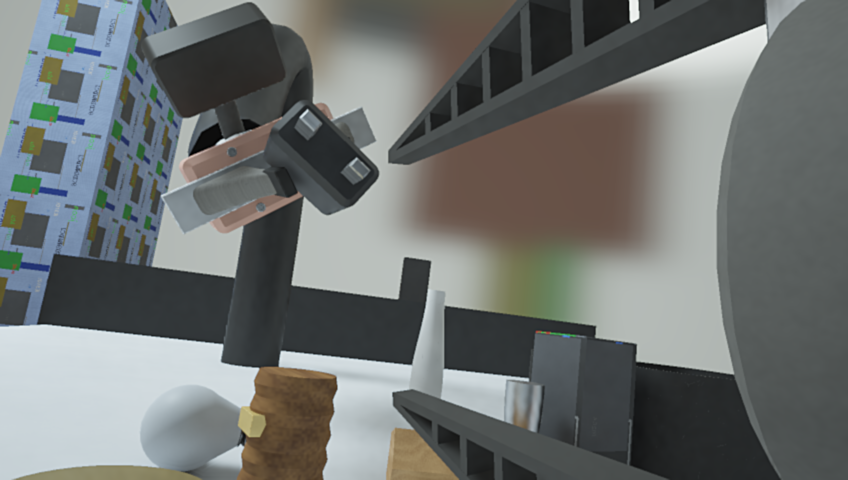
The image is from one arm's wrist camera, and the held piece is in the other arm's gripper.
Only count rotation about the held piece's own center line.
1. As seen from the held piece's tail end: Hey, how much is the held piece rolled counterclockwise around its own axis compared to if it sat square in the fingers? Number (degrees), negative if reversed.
-19
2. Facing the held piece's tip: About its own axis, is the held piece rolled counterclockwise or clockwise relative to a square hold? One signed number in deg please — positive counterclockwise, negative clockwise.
19
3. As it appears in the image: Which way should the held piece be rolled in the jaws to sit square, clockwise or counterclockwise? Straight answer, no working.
Clockwise
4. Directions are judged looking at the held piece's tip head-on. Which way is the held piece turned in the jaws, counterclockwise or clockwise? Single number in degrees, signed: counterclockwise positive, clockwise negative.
19
